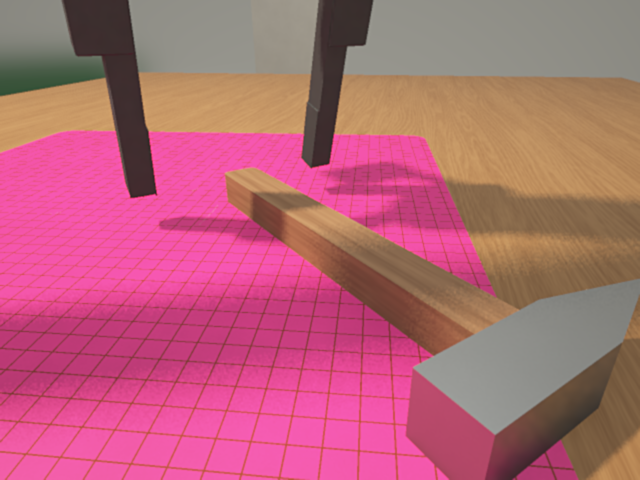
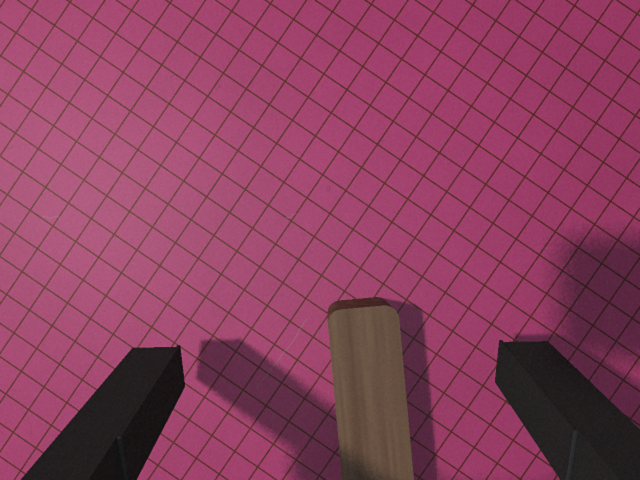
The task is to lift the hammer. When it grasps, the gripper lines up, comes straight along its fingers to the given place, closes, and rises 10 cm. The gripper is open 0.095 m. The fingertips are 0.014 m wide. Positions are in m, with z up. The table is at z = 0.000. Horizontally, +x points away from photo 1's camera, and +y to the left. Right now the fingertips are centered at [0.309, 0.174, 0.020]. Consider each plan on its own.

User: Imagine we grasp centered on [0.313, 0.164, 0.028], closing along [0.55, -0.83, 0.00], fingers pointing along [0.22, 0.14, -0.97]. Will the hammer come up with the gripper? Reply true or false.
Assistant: false

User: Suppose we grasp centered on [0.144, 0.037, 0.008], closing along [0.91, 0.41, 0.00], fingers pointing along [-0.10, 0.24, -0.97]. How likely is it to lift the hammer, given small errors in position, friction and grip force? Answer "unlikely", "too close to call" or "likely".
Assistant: likely

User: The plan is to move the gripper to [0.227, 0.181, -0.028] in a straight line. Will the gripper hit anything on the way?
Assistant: Yes
